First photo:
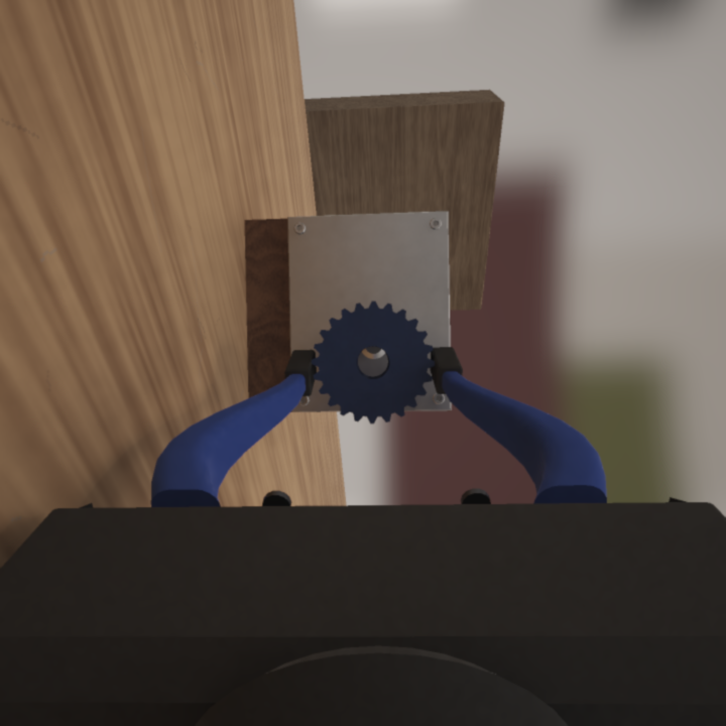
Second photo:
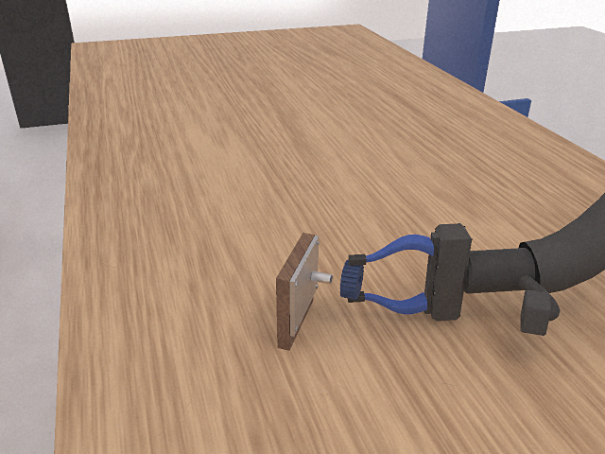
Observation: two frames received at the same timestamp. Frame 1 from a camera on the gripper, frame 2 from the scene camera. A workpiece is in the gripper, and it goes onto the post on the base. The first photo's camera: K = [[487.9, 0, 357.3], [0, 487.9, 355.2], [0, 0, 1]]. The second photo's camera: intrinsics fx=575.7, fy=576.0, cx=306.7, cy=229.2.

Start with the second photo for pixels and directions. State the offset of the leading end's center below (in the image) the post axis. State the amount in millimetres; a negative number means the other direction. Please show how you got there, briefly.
Leading end at x=344, y=278, post at x=332, y=279
Gap along the axis ≈ 11.3 mm
Pushed straight on, it lands at x=334, y=276
Its miss has a component of 3.4 px toward the top of the picture
Scale that way ≈ 0.95 px/mm
Offset = 3.4 / 0.95 = 3.6 mm
Answer: -3.6
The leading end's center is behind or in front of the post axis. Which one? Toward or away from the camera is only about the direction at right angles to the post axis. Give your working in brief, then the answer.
Leading end at x=344, y=278, post at x=332, y=279
Gap along the axis ≈ 11.3 mm
Pushed straight on, it lands at x=334, y=276
Its miss has a component of 0.8 px away from the viewer
Scale that way ≈ 0.18 px/mm
Offset = 0.8 / 0.18 = 4.4 mm
Answer: behind
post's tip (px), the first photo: x=373, y=345
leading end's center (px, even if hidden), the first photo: x=372, y=361
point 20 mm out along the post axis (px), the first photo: x=372, y=344
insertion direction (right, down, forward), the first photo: [0.06, -0.02, 1.00]
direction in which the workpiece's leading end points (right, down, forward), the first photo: [0.03, -0.01, 1.00]
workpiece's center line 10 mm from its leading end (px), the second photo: x=353, y=279
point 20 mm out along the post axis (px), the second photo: x=351, y=283
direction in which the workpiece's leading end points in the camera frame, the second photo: [-0.96, -0.14, 0.26]
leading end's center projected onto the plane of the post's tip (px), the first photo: x=373, y=360
